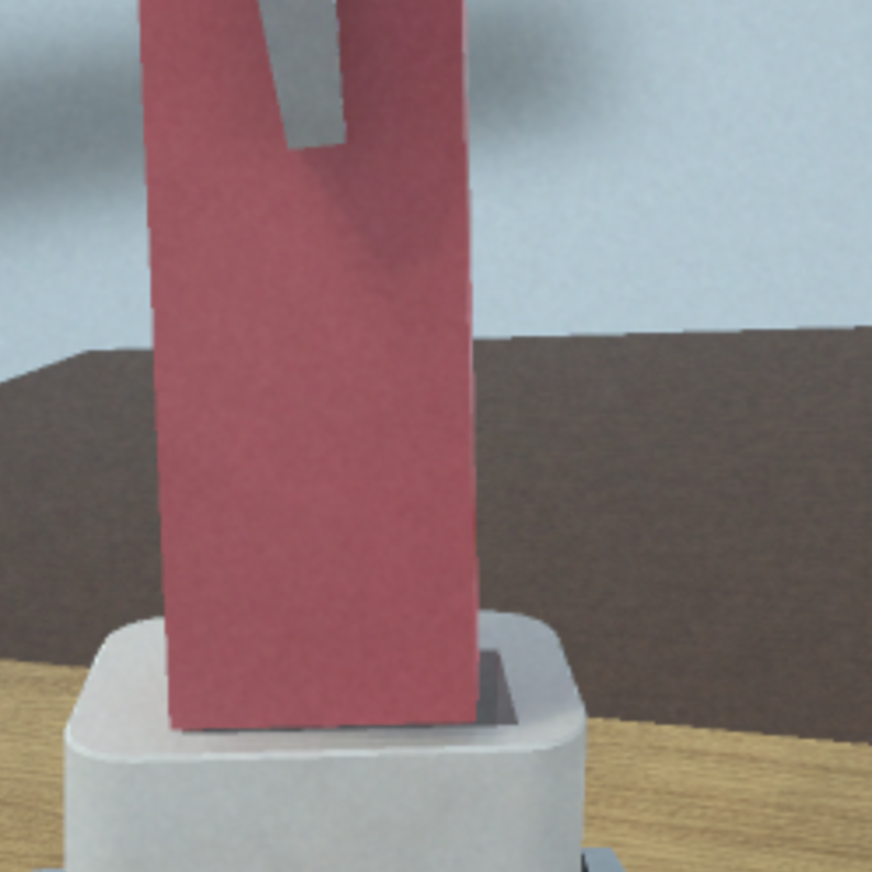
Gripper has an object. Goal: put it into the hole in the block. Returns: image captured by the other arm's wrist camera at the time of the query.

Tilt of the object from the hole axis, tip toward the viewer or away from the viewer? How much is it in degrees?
toward, 1°
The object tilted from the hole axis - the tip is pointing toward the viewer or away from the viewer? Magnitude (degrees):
toward, 1°
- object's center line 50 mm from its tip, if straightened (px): (343, 194)
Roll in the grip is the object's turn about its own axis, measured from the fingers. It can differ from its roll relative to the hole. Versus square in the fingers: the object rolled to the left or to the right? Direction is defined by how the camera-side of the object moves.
left
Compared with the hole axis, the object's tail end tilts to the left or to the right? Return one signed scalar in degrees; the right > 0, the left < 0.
-3
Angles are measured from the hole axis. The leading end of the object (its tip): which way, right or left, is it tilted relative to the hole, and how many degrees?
Right, 3°
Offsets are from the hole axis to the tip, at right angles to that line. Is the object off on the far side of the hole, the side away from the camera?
No
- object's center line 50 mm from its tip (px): (318, 193)
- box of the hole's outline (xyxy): [181, 648, 518, 734]
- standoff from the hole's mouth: 0.0010 m
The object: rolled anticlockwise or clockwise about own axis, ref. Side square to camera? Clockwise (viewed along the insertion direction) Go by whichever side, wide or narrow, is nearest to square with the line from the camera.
clockwise
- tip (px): (333, 692)
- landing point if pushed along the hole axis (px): (333, 702)
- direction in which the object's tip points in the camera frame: [0.01, 0.99, 0.11]
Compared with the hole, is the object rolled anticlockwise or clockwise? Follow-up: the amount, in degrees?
clockwise, 6°
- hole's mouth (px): (352, 688)
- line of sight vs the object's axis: 68°
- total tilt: 3°
